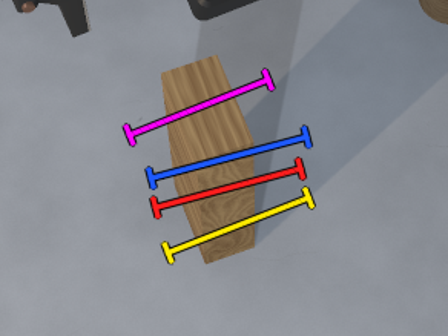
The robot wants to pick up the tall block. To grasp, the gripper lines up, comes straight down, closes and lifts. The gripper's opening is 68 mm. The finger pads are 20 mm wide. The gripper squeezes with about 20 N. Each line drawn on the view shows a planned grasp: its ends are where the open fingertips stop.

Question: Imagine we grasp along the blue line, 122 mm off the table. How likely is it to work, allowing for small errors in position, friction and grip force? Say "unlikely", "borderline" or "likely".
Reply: unlikely
